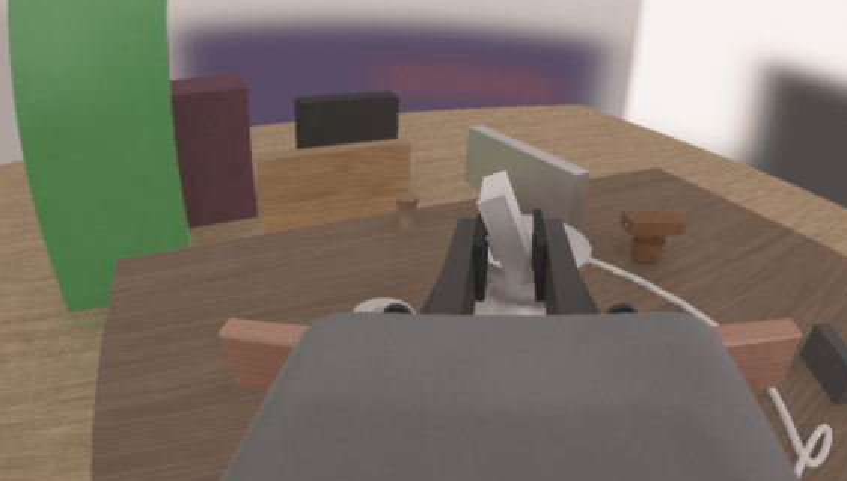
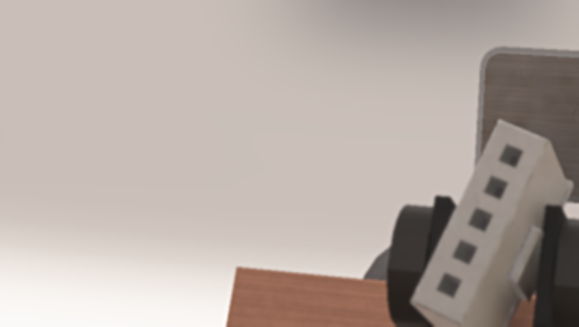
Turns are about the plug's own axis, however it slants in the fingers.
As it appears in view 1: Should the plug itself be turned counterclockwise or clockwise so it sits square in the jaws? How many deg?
clockwise, 19 deg
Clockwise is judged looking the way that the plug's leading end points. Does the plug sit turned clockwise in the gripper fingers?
no
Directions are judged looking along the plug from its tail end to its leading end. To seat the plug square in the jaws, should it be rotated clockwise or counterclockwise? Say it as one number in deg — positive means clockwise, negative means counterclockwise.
19
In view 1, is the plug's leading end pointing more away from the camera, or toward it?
away
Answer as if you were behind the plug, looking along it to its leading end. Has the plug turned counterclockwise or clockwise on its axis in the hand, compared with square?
counterclockwise
